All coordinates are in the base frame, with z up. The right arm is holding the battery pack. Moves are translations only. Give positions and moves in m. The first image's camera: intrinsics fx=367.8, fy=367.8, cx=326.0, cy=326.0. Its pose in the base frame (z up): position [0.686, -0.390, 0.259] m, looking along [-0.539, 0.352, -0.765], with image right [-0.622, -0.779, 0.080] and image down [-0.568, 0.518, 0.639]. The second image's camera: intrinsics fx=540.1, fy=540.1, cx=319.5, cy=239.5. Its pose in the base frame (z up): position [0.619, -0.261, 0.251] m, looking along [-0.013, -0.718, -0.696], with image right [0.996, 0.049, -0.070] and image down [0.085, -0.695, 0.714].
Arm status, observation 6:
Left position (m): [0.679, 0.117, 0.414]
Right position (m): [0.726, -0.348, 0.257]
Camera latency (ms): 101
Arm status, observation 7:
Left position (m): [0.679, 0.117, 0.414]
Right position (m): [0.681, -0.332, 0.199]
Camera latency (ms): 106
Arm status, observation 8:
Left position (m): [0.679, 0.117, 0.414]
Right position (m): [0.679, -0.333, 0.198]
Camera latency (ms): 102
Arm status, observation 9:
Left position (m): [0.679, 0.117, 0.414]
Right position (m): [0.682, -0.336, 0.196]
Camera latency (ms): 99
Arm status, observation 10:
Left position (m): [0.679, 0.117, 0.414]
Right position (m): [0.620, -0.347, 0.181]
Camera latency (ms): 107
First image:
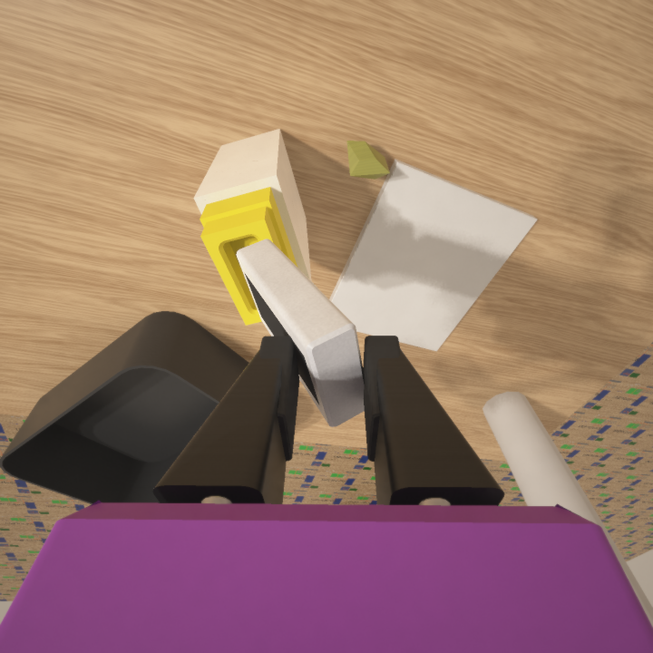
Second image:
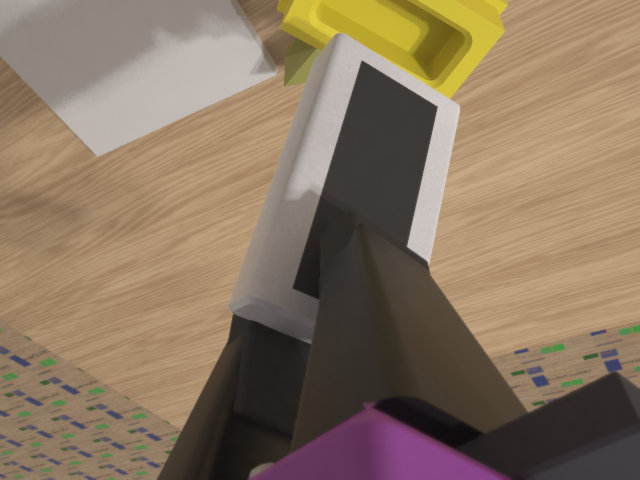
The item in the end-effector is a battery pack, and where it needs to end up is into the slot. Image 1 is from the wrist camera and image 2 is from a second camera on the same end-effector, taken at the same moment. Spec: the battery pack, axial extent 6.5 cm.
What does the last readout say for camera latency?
107 ms

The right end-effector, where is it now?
[0.620, -0.347, 0.181]

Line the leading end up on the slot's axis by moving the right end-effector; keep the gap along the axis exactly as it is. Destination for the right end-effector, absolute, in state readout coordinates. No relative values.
[0.620, -0.339, 0.181]
